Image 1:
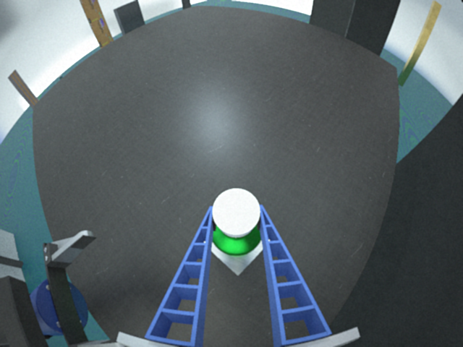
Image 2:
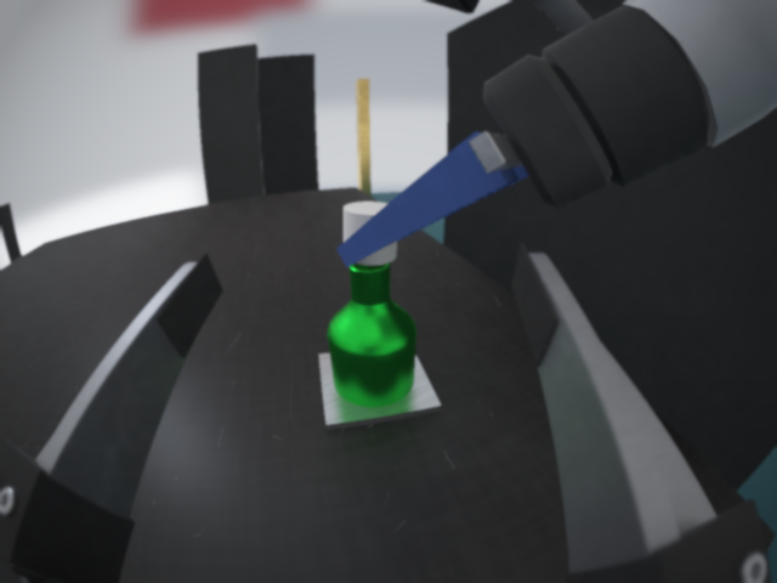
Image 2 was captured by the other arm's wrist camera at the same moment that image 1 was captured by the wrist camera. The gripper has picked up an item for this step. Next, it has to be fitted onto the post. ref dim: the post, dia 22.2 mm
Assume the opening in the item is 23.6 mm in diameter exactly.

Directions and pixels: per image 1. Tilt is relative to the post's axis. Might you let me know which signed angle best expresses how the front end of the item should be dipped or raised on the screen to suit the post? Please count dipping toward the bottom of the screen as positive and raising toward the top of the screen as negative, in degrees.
+4°
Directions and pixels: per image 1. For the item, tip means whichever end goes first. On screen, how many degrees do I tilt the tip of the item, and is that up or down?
4°, down
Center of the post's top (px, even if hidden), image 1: [236, 219]
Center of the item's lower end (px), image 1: [236, 218]
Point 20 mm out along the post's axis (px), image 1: [235, 212]
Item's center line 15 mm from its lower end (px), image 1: [236, 214]
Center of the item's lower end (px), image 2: [369, 254]
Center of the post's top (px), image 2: [369, 263]
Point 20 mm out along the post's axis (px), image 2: [368, 228]
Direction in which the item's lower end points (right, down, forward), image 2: [-0.05, 0.88, 0.47]
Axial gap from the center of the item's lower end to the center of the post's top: 0.005 m
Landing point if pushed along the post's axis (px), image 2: [370, 263]
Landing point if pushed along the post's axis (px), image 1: [236, 219]
